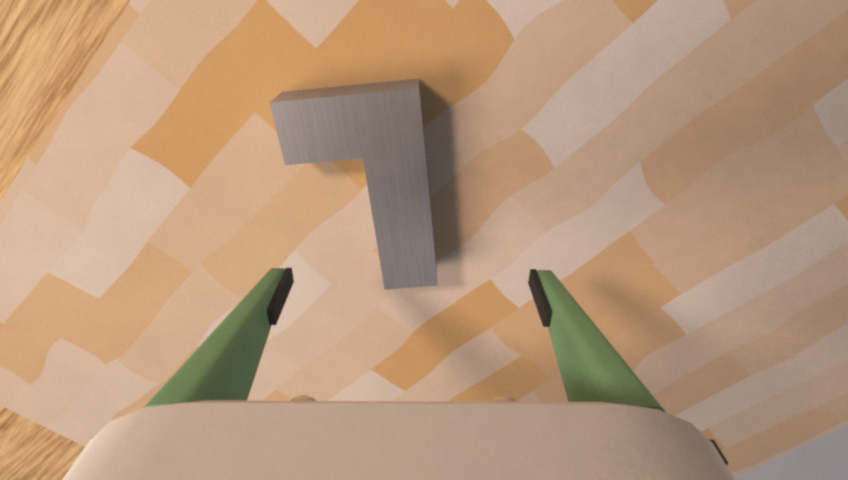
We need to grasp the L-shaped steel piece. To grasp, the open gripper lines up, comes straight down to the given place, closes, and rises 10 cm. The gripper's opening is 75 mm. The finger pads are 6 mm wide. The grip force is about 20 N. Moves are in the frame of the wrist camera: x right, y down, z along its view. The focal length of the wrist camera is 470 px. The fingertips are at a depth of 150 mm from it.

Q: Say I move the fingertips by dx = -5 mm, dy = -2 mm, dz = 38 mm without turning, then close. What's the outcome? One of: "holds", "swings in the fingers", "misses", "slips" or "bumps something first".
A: holds

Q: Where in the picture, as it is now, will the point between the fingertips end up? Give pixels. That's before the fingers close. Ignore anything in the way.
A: [401, 261]

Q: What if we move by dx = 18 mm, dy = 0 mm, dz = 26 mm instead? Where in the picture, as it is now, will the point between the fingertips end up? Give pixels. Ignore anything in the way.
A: [461, 269]

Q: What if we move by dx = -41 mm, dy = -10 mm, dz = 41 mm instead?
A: [314, 241]
